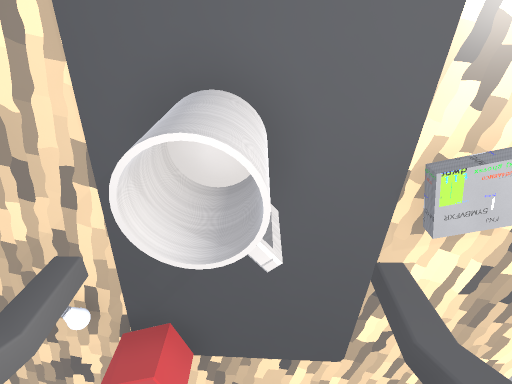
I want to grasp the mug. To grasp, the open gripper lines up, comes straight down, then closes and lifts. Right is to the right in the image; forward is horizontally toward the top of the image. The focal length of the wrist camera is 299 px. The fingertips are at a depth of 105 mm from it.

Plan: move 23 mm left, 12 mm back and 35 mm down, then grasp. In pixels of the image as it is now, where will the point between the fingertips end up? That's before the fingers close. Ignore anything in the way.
(188, 234)

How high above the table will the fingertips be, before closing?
99 mm

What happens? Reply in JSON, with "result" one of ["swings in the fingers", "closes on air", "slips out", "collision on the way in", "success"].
{"result": "closes on air"}
